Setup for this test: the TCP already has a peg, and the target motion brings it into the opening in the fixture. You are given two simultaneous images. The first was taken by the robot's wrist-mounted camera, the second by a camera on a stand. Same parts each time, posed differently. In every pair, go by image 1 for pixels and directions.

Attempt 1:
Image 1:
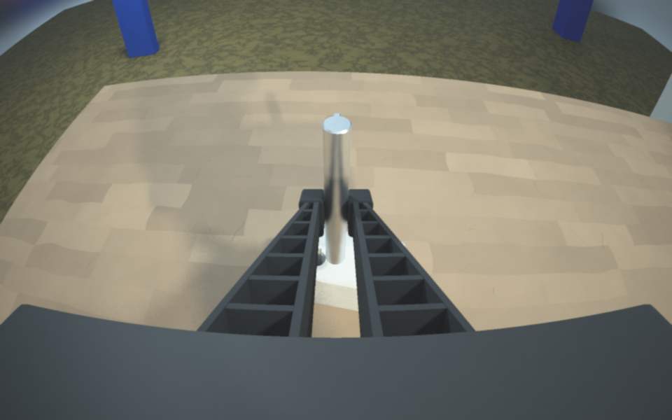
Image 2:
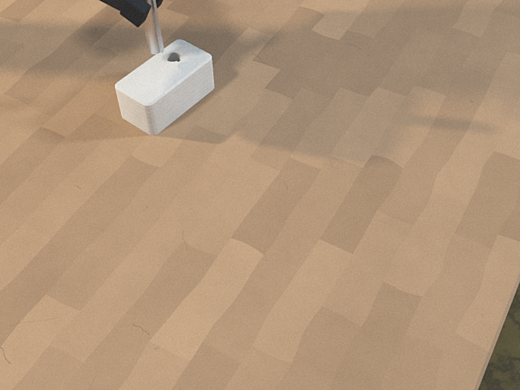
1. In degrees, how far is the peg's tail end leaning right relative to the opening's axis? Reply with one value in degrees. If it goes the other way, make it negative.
0
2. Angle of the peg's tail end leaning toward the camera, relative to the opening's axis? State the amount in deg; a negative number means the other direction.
1
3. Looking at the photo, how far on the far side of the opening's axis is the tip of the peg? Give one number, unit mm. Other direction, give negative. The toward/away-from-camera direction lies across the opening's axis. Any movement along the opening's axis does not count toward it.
-7
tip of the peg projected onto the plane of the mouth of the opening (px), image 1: (335, 268)
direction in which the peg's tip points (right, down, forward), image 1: [-0.01, 0.63, 0.77]
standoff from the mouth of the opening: 11 mm

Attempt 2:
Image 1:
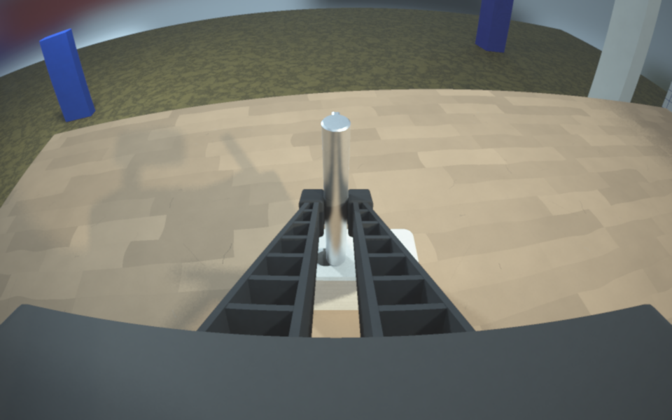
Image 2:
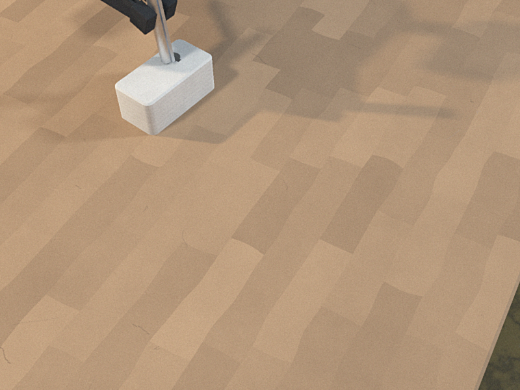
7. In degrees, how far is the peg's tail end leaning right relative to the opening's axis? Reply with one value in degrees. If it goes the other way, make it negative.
0
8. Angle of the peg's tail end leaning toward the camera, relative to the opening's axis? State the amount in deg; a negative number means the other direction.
7
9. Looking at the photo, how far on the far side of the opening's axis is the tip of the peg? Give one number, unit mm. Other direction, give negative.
0
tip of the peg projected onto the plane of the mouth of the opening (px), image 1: (335, 258)
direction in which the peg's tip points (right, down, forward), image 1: [0.00, 0.65, 0.76]
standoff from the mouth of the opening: 1 mm
